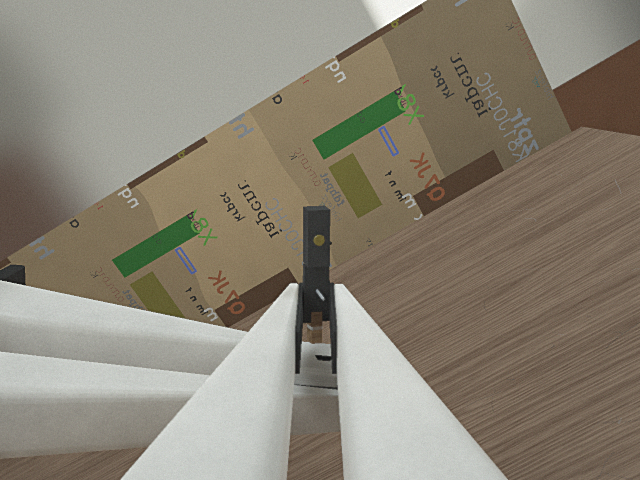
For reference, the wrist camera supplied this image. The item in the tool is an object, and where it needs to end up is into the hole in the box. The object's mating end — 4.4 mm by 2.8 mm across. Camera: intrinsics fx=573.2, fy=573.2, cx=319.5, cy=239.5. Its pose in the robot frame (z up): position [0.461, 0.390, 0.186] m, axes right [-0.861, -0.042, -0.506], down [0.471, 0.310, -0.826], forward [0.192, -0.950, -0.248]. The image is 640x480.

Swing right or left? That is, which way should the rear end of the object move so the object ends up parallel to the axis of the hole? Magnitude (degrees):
5° right

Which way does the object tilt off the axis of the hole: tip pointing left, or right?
Right

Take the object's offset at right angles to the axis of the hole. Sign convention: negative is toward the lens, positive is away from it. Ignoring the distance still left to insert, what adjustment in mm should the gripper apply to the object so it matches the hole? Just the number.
-4
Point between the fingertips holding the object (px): x=316, y=300
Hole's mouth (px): x=323, y=358

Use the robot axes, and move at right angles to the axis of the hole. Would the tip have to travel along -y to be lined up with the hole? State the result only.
No
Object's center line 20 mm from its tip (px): x=316, y=272
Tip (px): x=315, y=341

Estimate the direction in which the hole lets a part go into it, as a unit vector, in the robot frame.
[0.59, 0.07, -0.81]

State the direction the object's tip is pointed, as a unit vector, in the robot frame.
[0.51, 0.06, -0.86]

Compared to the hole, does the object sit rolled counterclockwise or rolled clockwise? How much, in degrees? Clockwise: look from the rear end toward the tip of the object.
Unclear from this view: probably between 5° counterclockwise and 35° counterclockwise. A closer look or another angle would help.
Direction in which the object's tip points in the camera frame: [-0.01, 0.97, 0.25]
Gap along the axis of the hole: 3 mm

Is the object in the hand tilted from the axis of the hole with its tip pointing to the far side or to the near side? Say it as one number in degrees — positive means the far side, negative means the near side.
1

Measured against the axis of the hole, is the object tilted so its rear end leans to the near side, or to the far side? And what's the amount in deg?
1° to the near side
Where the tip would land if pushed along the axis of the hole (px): x=314, y=351
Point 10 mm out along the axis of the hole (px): x=327, y=324
